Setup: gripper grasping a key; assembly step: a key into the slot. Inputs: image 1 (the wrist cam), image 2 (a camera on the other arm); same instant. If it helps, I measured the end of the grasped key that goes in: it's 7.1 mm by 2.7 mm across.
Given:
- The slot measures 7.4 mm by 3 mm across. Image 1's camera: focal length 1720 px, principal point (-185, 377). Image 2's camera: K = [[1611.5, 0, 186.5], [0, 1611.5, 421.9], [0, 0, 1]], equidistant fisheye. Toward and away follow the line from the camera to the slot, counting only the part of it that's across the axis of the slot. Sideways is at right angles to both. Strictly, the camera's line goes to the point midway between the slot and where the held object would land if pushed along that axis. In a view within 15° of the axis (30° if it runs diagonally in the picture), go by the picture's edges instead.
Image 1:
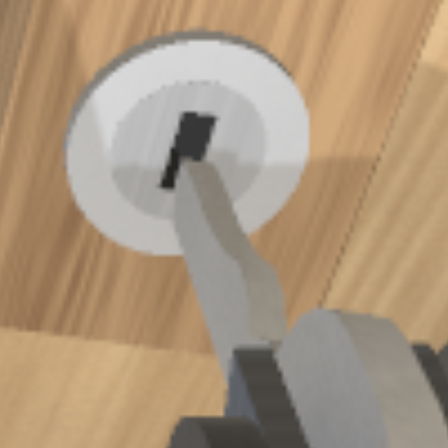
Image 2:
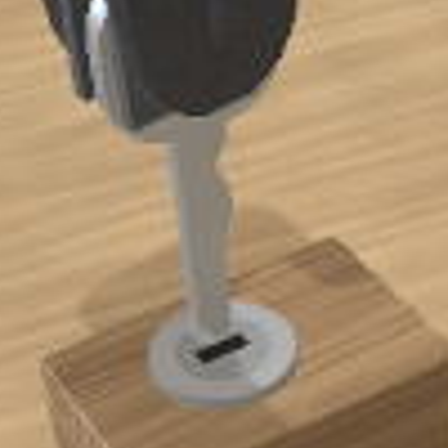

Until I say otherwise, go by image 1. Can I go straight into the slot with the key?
Yes. It's lined up and straight, so push it straight in.
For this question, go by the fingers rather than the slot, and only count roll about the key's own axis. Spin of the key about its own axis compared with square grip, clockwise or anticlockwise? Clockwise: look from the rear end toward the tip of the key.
Clockwise
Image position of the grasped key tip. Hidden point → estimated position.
(194, 172)
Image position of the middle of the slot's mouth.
(187, 152)
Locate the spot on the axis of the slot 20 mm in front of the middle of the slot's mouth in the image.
(234, 278)
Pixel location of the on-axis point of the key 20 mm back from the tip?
(243, 303)
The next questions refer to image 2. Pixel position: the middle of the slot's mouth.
(222, 348)
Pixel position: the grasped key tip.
(219, 329)
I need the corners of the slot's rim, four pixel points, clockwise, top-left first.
(193, 352), (240, 332), (251, 344), (204, 364)
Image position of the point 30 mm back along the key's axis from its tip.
(198, 144)
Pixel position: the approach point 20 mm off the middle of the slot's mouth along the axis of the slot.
(208, 230)
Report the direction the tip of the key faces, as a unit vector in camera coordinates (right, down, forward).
[0.10, 0.72, 0.68]
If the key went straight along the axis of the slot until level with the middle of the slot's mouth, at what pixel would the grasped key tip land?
(222, 348)
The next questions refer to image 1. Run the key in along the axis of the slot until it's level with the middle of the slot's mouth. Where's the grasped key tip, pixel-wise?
(187, 153)
